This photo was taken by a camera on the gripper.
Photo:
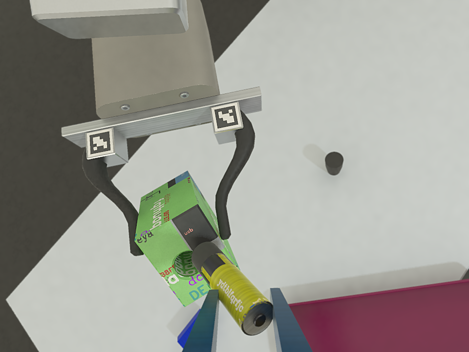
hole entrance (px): [188, 265]
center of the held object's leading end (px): [204, 254]
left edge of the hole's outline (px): [174, 268]
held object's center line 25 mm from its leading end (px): [227, 282]
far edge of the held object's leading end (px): [206, 266]
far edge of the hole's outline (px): [191, 277]
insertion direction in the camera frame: [-0.22, -0.27, 0.94]
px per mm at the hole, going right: 2.0
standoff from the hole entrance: 5.1 mm
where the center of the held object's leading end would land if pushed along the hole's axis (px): [203, 249]
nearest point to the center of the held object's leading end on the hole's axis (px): [189, 270]
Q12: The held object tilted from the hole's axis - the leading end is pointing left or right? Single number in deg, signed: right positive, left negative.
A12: -15
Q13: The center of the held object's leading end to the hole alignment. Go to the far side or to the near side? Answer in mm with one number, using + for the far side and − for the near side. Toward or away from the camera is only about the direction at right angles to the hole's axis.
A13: 6.7
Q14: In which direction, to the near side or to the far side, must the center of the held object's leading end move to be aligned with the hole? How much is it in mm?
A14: 6.7 mm to the far side
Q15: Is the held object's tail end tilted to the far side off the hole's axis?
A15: yes
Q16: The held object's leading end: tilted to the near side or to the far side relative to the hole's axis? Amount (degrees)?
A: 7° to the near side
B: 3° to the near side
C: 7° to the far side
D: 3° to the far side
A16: B
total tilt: 15°
